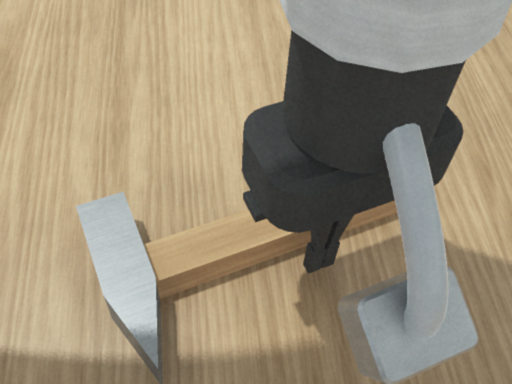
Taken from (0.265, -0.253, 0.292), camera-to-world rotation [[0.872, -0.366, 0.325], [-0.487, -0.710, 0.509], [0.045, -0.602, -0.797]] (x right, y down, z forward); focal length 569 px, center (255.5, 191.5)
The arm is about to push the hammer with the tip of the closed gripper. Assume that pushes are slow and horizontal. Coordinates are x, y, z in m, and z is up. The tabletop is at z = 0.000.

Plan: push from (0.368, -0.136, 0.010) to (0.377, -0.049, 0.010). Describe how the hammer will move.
It slides, and turns counterclockwise by about 45° (seen from above).
